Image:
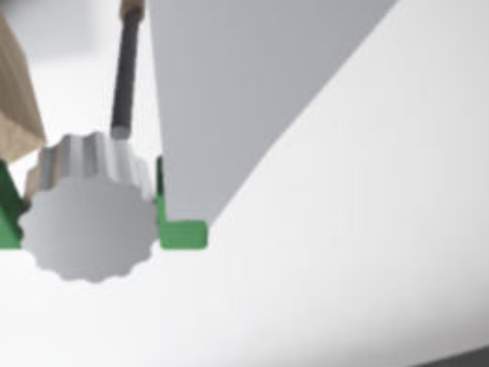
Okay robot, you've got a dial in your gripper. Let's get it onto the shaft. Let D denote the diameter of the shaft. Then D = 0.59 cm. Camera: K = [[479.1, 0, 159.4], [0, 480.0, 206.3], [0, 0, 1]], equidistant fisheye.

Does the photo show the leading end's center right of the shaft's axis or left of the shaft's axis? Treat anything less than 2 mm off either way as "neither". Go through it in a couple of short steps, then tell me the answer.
Leading end at [88, 186], shaft at [120, 134]
Gap along the axis ≈ 16.2 mm
Pushed straight on, it lands at [94, 137]
Its miss has a component of 25.0 px left
Scale that way ≈ 3.84 px/mm
Offset = 25.0 / 3.84 = 6.5 mm
=> Left

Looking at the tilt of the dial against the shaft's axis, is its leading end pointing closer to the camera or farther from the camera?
Farther

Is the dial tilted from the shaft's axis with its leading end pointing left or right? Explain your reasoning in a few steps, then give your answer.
Leading end at [88, 186]
10 mm back along its center line: [89, 212]
If it were straight, that would be at [84, 221]
The difference has a component of 4.7 px right
At about 4.41 px/mm, that's 4.7 / 4.41 = 1.1 mm
Its rear end leans asin(1.1 / 10) = 6° that way, so its leading end points left
=> Left

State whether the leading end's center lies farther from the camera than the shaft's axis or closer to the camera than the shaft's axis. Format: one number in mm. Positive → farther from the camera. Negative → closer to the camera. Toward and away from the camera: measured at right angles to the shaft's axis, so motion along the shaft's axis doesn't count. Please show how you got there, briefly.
Leading end at [88, 186], shaft at [120, 134]
Gap along the axis ≈ 16.2 mm
Pushed straight on, it lands at [94, 137]
Its miss has a component of 5.3 px farther from the camera
Scale that way ≈ 2.62 px/mm
Offset = 5.3 / 2.62 = 2.0 mm
=> +2.0

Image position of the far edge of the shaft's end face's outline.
[119, 142]

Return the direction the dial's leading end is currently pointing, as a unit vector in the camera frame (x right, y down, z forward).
[-0.15, -0.61, 0.78]

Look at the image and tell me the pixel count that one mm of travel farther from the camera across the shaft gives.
2.6

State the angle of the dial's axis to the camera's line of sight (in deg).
35

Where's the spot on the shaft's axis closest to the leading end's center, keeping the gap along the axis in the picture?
[115, 184]
